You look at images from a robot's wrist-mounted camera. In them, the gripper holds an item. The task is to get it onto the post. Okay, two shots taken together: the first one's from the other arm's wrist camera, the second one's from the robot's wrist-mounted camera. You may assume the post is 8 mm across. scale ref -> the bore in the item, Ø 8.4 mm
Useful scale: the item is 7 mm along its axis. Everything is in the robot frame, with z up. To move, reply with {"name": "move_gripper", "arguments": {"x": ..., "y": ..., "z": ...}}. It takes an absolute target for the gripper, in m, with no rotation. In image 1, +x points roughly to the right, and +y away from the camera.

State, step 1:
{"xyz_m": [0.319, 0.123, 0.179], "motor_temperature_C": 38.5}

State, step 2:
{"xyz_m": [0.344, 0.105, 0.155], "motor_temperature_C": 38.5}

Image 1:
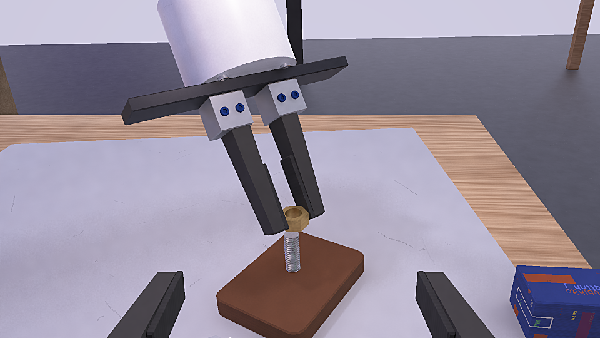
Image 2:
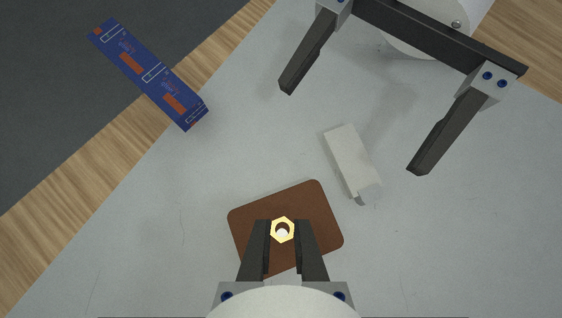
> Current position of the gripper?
[0.344, 0.105, 0.155]
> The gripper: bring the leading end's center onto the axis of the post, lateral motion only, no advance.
{"name": "move_gripper", "arguments": {"x": 0.343, "y": 0.108, "z": 0.155}}
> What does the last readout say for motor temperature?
38.5 C
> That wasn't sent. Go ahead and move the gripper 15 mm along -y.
{"name": "move_gripper", "arguments": {"x": 0.344, "y": 0.090, "z": 0.155}}
